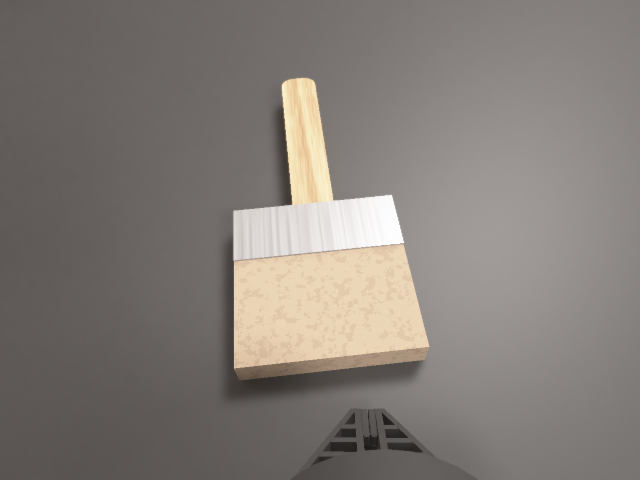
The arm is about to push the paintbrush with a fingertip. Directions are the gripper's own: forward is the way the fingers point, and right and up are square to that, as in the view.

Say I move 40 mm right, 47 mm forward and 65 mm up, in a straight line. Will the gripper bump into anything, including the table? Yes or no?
Yes
